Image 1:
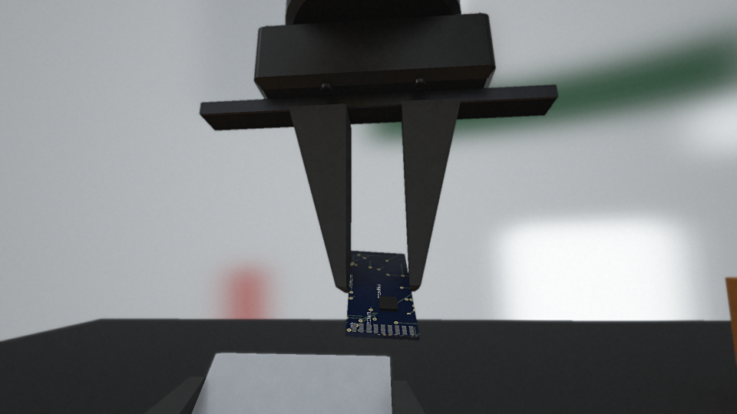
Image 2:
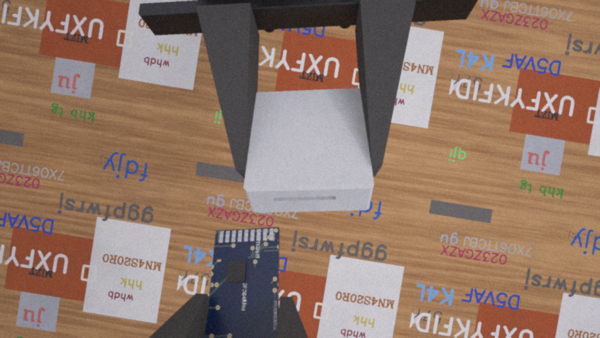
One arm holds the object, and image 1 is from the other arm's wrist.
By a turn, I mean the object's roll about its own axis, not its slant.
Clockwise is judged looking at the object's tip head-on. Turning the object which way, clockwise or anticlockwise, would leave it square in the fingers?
Anticlockwise

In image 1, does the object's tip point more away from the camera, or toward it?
Toward

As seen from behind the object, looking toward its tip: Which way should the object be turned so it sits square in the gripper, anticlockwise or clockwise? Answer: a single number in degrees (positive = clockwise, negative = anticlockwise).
7.5
